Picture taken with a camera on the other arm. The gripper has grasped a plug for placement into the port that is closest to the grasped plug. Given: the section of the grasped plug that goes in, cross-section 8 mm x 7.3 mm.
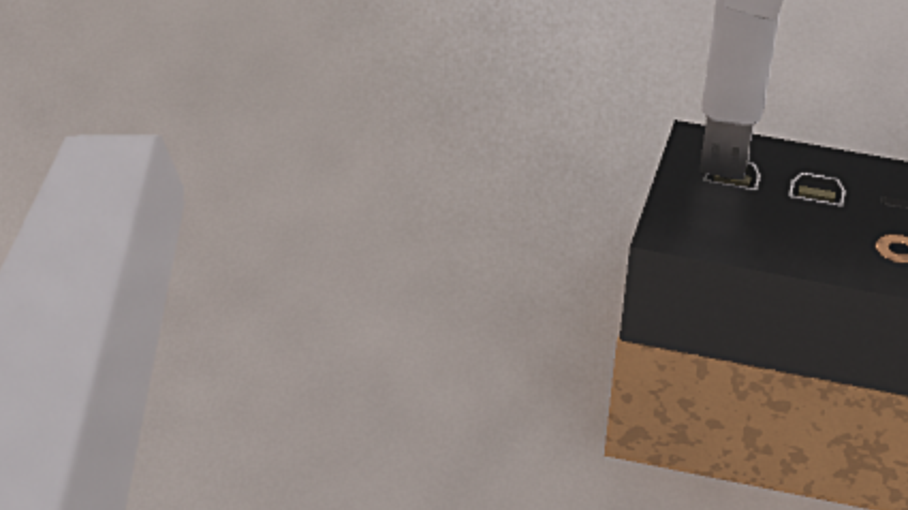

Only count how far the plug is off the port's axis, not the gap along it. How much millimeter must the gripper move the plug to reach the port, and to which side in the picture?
1.8 mm to the right
